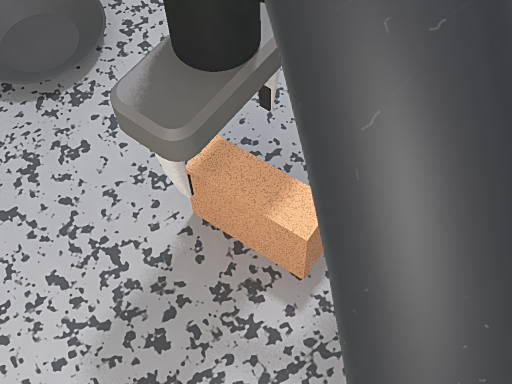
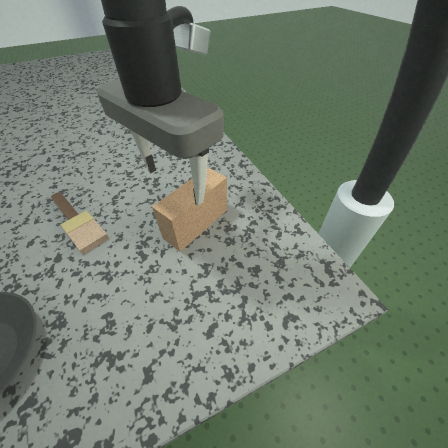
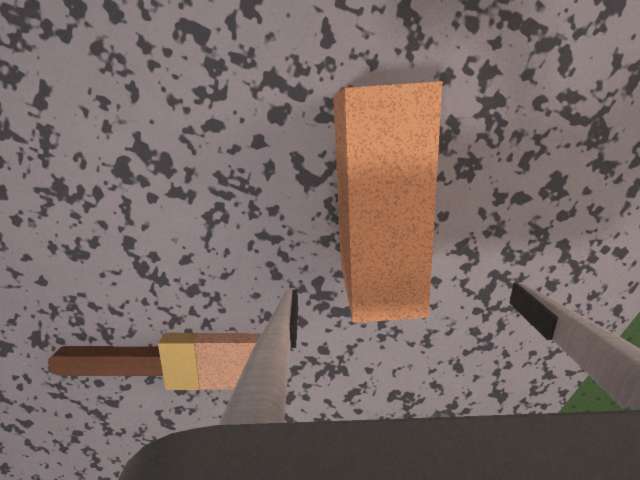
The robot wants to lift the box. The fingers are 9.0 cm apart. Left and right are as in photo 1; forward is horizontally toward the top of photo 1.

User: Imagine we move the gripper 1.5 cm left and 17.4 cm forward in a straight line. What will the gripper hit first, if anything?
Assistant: Nothing
